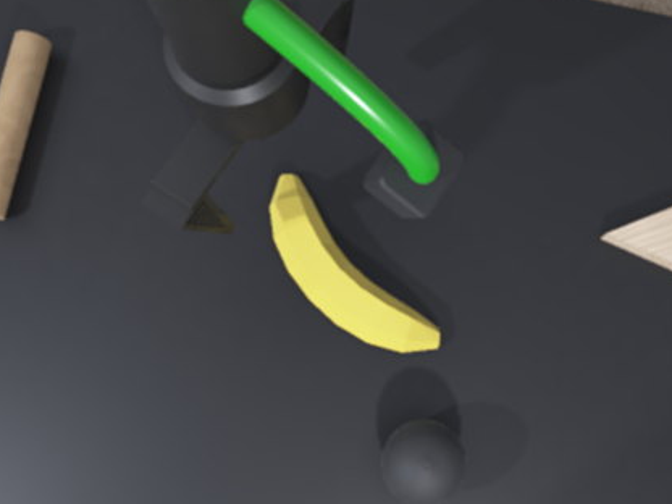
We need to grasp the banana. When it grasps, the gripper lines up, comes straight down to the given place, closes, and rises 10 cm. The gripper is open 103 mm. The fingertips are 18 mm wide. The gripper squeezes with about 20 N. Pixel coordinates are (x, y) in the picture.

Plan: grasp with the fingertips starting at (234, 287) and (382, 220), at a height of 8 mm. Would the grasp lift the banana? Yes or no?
Yes
